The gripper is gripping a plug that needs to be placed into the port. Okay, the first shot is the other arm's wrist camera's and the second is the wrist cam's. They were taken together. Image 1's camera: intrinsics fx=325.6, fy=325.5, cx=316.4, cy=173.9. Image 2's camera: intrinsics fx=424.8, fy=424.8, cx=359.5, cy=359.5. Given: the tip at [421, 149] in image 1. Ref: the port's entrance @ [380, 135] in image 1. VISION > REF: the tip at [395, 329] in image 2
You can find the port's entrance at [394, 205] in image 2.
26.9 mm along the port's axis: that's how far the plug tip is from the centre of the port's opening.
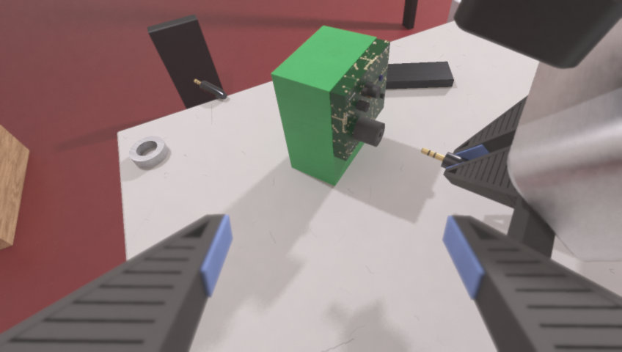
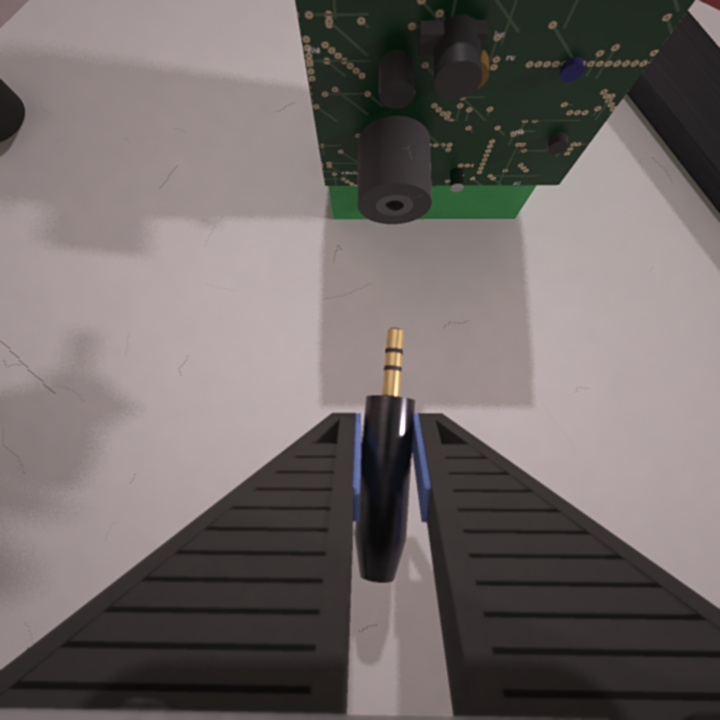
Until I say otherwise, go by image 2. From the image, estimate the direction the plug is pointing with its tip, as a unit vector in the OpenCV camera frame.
[0.09, -0.98, 0.19]
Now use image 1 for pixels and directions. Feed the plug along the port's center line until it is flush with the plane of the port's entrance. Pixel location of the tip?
[379, 135]
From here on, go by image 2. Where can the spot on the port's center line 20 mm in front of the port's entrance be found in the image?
[395, 295]
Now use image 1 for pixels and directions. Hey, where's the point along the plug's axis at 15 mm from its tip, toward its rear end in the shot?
[446, 159]
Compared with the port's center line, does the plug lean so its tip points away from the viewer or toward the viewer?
Away
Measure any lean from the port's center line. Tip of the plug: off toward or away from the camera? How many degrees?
Away, 3°
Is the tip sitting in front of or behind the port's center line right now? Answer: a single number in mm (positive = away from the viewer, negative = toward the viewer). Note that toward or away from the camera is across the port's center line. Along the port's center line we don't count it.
0.4
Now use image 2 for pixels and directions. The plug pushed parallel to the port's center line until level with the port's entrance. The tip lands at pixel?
[394, 207]
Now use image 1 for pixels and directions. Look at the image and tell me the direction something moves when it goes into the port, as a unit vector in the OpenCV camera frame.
[-0.85, -0.36, 0.38]
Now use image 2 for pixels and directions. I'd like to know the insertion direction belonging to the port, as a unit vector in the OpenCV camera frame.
[0.01, -0.98, 0.20]
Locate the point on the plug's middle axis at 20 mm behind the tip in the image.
[388, 429]
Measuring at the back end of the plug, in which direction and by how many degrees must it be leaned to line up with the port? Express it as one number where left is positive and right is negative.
-5°
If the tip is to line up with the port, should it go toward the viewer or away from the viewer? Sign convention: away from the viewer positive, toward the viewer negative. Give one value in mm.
-0.6
